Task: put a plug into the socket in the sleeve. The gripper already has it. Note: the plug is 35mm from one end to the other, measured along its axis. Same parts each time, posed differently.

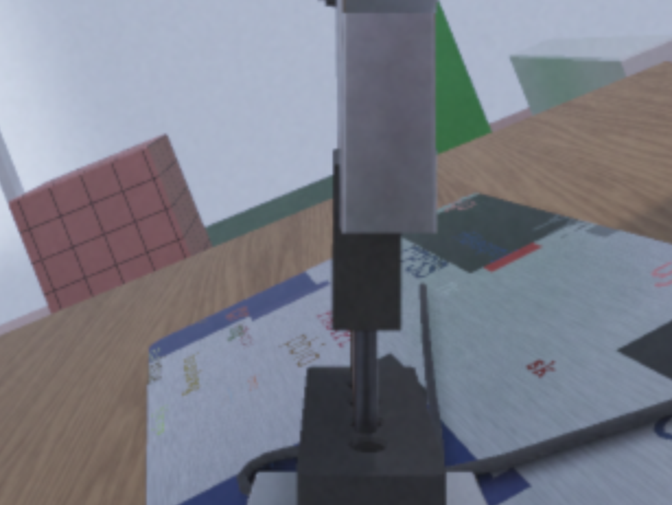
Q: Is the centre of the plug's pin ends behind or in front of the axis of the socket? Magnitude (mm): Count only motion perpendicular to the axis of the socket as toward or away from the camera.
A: In front, 0.1 mm
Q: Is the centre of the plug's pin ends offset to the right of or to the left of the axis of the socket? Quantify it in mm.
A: Left, 0.4 mm
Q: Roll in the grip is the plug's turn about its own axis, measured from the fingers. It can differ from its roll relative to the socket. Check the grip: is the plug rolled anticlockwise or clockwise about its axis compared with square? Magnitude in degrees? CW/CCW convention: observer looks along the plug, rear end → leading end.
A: Clockwise, 1°
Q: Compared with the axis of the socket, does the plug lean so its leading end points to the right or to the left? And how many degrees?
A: 0°
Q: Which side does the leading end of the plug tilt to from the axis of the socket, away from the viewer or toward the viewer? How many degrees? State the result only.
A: 0°
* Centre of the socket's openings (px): [365, 411]

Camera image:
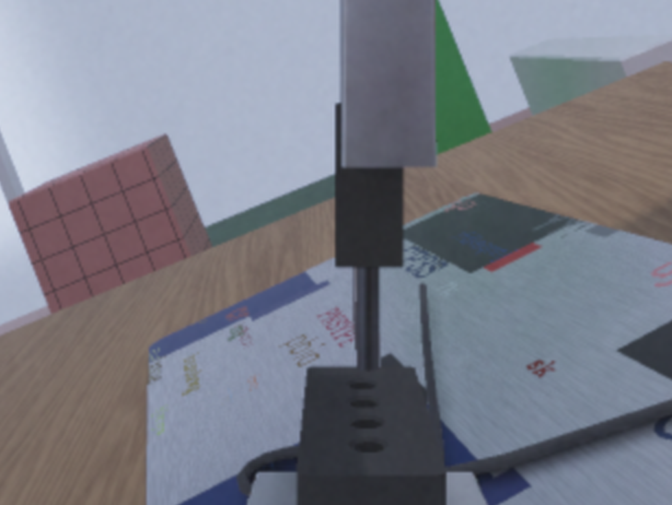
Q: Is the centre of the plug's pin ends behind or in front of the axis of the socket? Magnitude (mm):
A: 0.0 mm
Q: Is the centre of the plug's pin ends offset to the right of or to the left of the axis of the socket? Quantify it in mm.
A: 0.0 mm
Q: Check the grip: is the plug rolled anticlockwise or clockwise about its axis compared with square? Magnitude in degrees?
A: 0°
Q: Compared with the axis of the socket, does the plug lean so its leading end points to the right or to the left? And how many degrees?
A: 0°
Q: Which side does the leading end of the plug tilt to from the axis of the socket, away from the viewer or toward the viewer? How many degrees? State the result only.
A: 0°
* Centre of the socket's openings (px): [365, 411]

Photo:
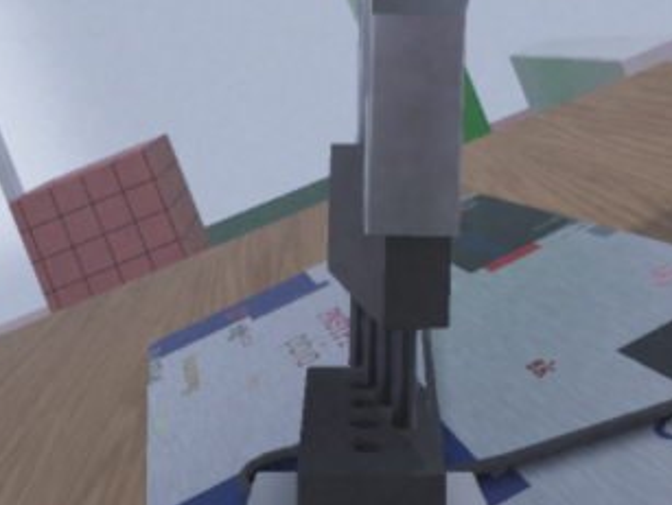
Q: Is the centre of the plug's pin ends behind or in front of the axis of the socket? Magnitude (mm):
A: Behind, 0.7 mm
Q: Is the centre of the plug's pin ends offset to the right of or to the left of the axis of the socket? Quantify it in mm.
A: Right, 2.0 mm
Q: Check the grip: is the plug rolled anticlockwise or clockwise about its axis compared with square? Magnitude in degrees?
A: Anticlockwise, 13°
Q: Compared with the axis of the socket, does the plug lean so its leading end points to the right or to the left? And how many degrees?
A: Left, 2°
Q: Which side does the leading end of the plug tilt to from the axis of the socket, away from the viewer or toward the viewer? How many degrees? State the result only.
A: Away, 2°
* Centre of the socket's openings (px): [365, 411]

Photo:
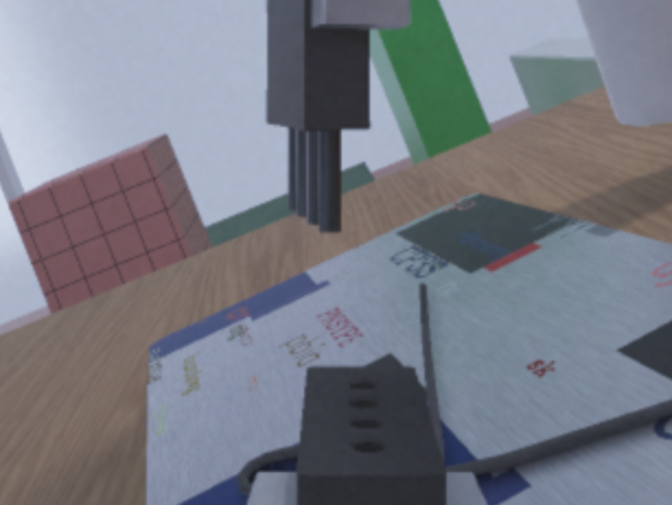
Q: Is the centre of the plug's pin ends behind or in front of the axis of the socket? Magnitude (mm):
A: Behind, 0.2 mm
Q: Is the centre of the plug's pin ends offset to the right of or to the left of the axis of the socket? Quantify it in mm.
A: Left, 7.8 mm
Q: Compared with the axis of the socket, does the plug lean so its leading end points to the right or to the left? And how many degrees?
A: 0°
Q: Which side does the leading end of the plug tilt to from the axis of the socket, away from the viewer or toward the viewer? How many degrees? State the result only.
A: 0°
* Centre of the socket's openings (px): [365, 411]

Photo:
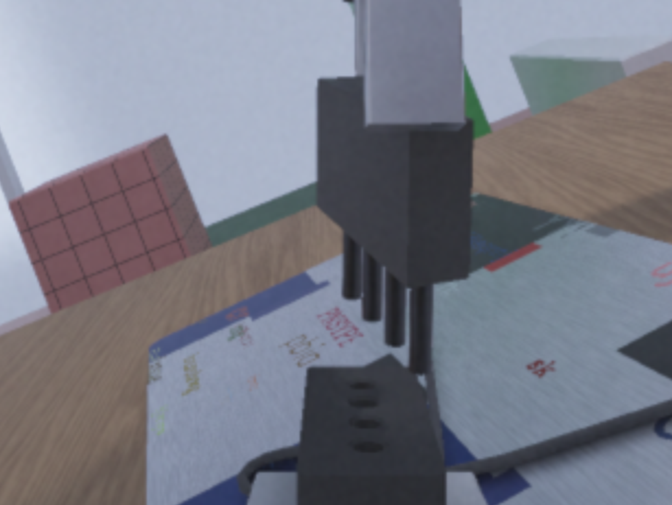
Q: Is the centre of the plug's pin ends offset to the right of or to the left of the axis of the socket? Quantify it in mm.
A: Right, 2.6 mm
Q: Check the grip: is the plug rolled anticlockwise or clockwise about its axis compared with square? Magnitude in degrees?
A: Anticlockwise, 22°
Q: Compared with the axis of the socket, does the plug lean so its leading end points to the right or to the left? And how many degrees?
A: Left, 1°
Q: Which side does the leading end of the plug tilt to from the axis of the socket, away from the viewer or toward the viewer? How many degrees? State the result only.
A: Away, 12°
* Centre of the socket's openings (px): [365, 411]

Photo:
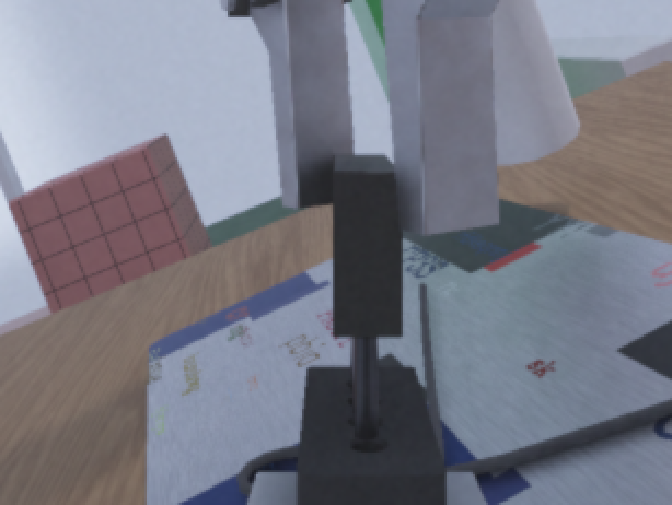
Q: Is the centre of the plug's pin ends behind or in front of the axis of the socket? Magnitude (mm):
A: Behind, 0.3 mm
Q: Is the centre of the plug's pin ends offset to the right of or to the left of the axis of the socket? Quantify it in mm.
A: Left, 0.3 mm
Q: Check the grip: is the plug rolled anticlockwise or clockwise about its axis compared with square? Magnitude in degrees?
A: Clockwise, 26°
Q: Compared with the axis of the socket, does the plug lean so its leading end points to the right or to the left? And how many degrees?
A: 0°
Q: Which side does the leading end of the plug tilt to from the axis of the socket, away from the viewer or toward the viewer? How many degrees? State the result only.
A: 0°
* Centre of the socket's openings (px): [365, 411]

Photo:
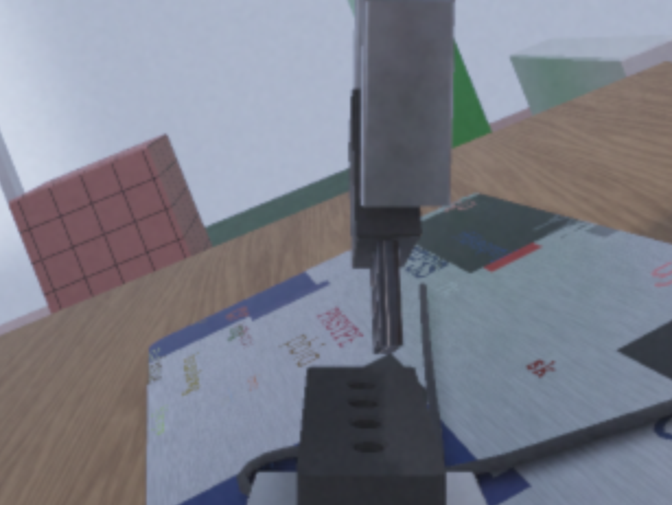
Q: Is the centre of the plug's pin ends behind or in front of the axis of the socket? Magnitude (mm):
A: In front, 0.2 mm
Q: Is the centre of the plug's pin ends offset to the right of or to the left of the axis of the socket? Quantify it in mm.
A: Right, 3.2 mm
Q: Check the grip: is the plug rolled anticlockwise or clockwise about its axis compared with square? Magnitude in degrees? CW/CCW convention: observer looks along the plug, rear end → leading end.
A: 0°
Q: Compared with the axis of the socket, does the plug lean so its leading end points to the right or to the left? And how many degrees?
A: Right, 2°
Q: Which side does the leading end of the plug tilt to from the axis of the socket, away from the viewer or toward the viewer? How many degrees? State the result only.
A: Toward, 18°
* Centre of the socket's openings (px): [365, 411]

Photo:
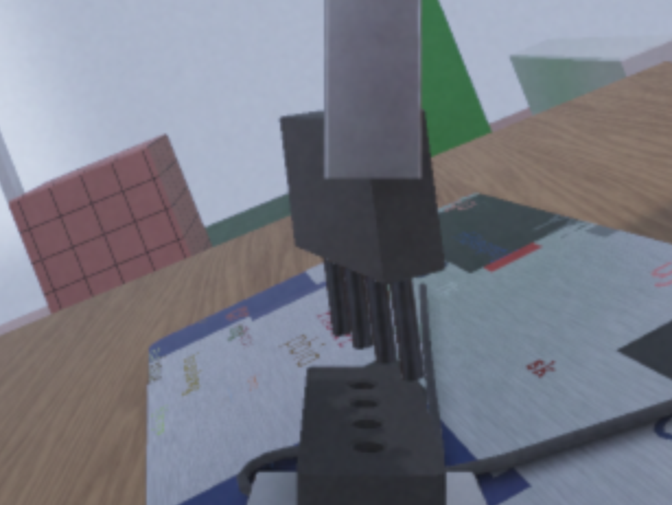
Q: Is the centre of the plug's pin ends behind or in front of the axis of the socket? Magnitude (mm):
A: In front, 1.5 mm
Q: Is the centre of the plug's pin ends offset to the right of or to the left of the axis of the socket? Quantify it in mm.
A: Right, 1.4 mm
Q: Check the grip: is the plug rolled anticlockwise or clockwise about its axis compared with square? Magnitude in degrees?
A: Anticlockwise, 22°
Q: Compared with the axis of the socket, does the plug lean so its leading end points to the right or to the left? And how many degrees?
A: Right, 7°
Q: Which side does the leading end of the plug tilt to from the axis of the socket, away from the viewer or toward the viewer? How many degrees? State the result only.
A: Away, 3°
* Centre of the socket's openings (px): [365, 411]
